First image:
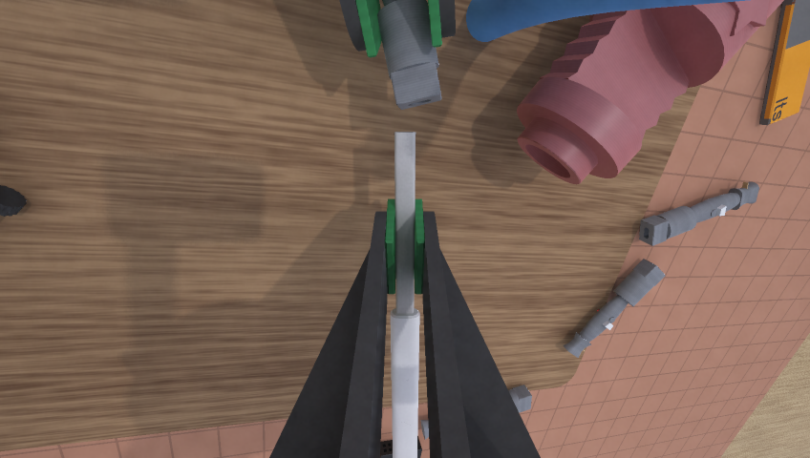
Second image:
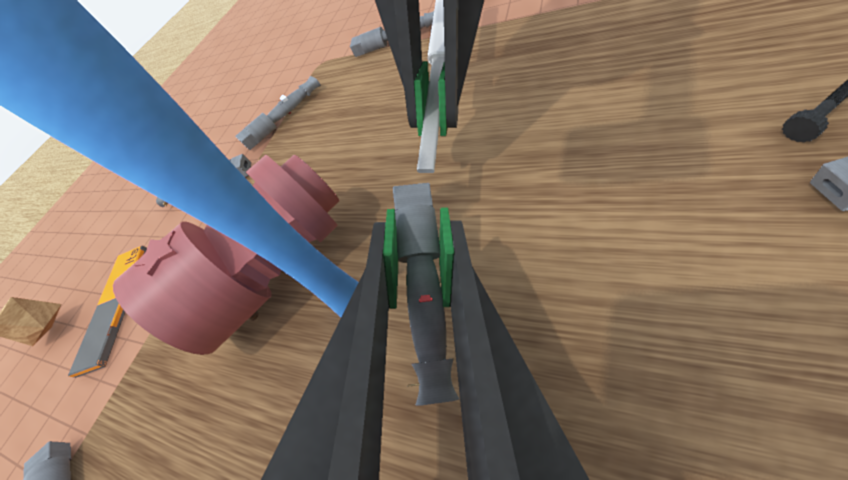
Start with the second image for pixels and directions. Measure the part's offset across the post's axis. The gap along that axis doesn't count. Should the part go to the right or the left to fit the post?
It should go to the right.
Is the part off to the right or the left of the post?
It's off to the left.
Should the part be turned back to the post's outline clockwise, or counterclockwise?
counterclockwise
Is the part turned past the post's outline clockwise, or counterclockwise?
clockwise
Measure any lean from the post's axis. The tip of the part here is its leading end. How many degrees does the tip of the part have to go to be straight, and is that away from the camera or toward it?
9°, away from the camera
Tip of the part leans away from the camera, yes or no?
No
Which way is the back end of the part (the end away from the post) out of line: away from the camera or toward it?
Away from the camera
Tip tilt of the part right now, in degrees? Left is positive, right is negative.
+14°
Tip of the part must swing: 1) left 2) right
2
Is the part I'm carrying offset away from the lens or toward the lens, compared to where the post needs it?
It's offset away from the lens.
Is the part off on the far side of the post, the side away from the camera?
Yes
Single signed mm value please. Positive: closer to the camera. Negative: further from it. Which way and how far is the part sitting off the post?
-1.0
